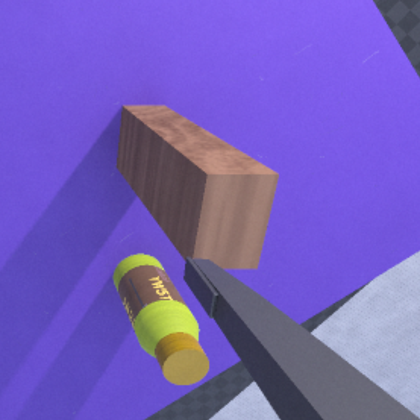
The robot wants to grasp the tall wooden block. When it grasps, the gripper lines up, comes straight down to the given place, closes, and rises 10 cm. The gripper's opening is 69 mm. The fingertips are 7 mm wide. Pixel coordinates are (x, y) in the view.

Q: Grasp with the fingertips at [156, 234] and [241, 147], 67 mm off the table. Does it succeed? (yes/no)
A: no
